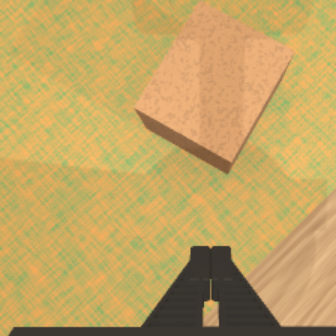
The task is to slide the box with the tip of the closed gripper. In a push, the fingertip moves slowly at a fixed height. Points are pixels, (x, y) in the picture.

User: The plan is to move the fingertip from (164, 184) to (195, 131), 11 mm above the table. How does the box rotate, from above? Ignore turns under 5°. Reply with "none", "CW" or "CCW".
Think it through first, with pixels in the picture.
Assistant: In the picture, it goes mostly up.
The center of mass is at (214, 93). Projected to the push's height, it's at (214, 99).
The push's line passes through the center of mass.
Pushing up, through the center of mass, slides it with almost no turn.
Answer: none
